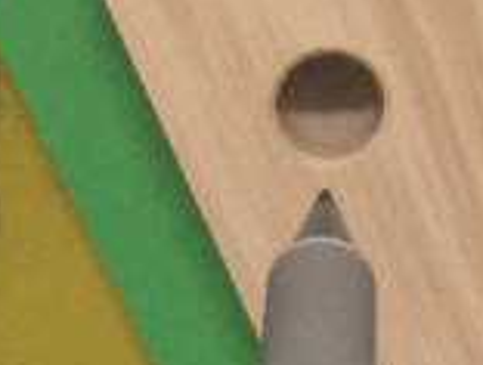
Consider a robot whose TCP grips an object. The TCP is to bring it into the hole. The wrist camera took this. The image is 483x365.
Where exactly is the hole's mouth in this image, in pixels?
(330, 109)
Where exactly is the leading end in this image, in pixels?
(325, 193)
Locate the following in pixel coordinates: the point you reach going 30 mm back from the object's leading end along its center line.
(319, 333)
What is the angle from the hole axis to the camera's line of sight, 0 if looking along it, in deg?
21°
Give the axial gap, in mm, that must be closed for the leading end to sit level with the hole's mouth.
1.3 mm
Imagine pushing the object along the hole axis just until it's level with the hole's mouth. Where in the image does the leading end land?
(325, 187)
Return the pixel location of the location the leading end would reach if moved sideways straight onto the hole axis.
(330, 115)
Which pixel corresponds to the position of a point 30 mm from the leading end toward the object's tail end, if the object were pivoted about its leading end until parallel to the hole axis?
(325, 332)
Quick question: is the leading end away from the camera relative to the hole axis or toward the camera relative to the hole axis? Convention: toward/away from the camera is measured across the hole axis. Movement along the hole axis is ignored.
away
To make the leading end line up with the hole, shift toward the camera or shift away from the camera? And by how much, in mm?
toward, 8.1 mm
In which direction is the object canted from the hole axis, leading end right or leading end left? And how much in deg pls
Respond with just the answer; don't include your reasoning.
right, 1°
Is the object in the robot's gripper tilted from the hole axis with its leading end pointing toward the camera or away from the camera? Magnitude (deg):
0°
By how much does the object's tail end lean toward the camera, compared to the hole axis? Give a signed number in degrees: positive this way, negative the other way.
0
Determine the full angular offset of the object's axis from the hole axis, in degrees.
1°
